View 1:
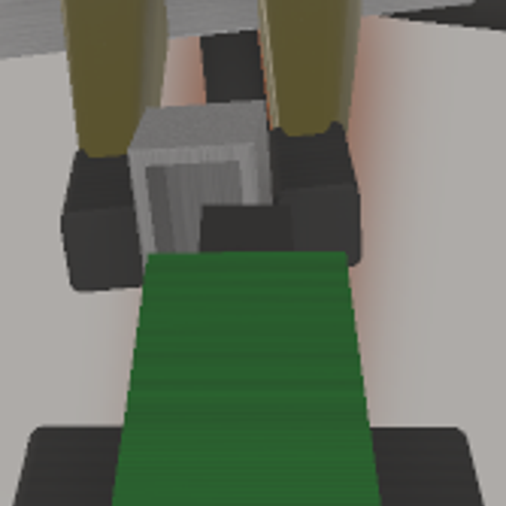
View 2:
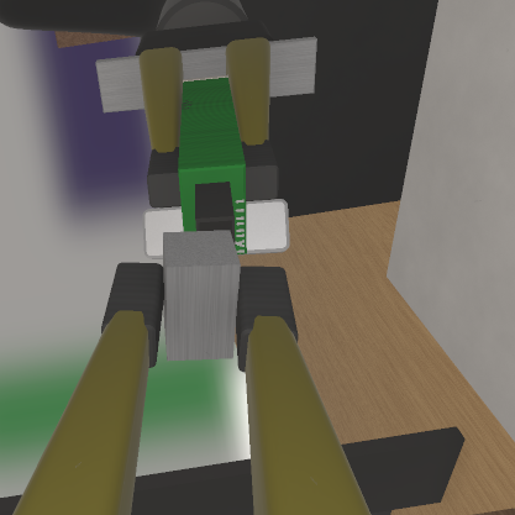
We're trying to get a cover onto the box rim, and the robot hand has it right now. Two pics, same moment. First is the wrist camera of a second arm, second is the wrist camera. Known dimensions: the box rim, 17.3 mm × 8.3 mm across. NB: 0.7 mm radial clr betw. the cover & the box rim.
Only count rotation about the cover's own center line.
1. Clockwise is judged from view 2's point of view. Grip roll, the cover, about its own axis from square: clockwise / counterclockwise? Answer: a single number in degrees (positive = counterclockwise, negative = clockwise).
0

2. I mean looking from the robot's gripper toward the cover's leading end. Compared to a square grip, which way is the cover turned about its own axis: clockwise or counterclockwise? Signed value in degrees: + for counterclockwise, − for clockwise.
0
